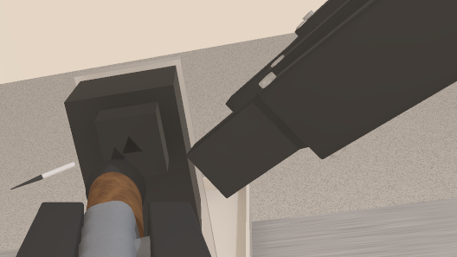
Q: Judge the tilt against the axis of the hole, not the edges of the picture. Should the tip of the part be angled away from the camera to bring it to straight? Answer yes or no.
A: no
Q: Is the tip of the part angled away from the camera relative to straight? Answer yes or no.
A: yes
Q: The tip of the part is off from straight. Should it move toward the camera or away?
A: toward
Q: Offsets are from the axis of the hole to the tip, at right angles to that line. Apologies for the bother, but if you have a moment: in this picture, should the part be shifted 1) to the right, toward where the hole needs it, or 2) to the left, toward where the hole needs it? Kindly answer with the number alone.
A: 1
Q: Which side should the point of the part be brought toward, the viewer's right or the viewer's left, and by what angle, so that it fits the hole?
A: The viewer's right, 6°
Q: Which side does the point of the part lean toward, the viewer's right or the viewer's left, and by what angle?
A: The viewer's left, 6°
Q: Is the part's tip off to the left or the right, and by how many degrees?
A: The left, 6°
